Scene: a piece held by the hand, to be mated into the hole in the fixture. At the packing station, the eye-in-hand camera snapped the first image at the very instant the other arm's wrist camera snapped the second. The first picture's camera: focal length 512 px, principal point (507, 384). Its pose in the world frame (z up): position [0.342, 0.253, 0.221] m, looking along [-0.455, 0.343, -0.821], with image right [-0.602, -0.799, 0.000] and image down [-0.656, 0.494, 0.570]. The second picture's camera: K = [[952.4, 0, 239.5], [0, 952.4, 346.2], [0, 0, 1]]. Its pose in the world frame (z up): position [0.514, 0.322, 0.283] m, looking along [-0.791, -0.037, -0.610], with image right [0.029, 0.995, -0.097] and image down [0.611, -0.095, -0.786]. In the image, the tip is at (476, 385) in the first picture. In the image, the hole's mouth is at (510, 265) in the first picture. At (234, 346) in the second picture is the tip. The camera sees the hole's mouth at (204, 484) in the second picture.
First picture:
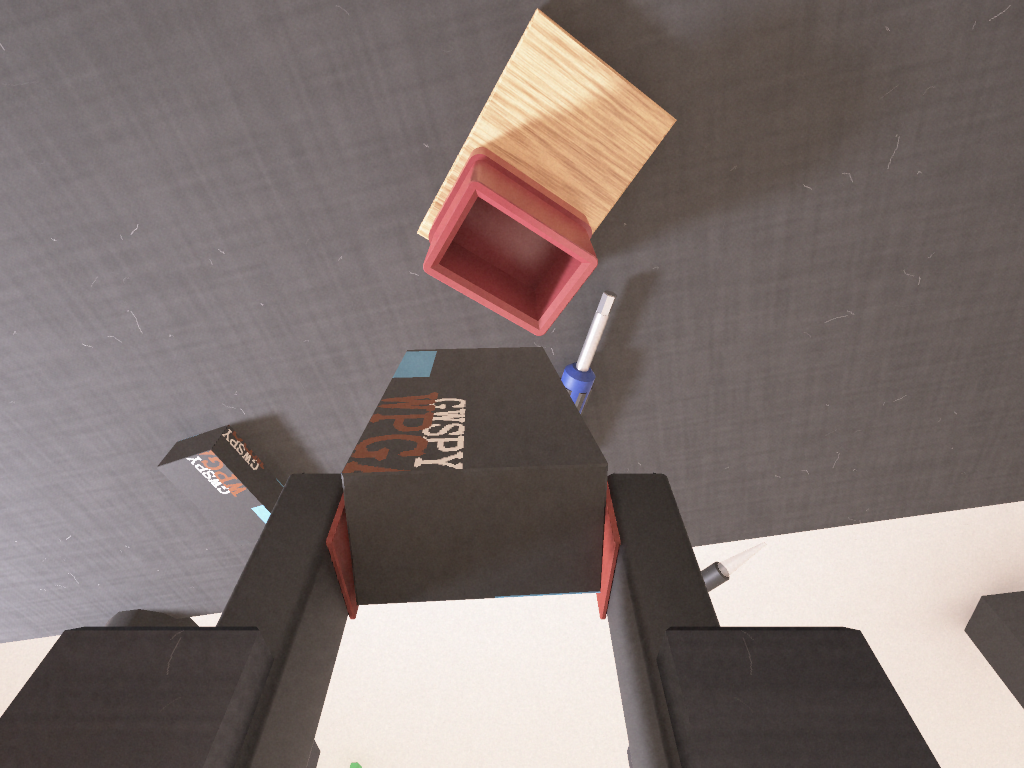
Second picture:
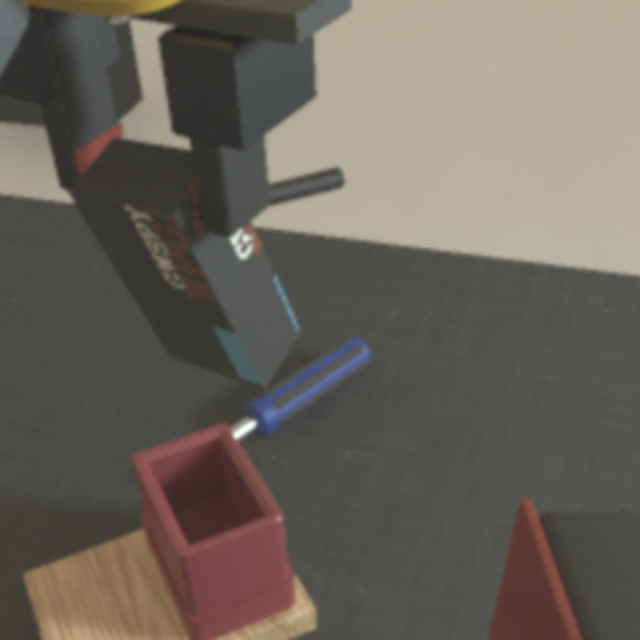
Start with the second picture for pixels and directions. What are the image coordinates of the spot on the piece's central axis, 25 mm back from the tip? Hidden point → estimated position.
(206, 294)

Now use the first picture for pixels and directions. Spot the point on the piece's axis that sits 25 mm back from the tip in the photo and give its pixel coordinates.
(477, 418)

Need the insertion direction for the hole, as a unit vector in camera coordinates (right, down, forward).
[0.00, -0.57, 0.82]

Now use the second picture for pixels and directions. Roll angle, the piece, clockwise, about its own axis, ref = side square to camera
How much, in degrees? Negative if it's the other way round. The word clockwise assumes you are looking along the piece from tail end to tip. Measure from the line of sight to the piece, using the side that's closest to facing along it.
-36

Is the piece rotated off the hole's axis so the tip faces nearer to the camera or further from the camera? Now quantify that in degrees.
11° further

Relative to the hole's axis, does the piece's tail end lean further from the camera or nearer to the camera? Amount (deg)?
11° nearer

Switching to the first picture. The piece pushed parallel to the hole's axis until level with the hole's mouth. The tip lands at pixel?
(483, 301)

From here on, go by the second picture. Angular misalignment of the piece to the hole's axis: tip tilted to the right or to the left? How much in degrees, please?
14° right

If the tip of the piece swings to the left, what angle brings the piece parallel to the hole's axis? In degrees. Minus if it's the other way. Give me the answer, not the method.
14

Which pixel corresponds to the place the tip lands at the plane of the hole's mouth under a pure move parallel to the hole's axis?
(250, 469)

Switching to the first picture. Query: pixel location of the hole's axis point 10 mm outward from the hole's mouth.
(510, 276)

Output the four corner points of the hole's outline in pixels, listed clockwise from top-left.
(477, 197), (582, 264), (538, 323), (438, 266)

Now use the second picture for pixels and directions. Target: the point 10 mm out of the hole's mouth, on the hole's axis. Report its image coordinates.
(200, 463)

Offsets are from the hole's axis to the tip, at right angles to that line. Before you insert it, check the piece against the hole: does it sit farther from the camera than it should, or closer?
Farther

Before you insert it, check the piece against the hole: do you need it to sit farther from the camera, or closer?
Closer

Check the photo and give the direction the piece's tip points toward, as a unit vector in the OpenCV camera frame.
[0.32, 0.60, 0.73]

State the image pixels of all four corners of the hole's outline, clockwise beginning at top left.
(147, 458), (218, 433), (265, 512), (187, 541)

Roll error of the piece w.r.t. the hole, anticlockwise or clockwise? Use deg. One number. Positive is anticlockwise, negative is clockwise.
32

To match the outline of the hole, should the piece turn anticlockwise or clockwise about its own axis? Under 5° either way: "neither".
Clockwise
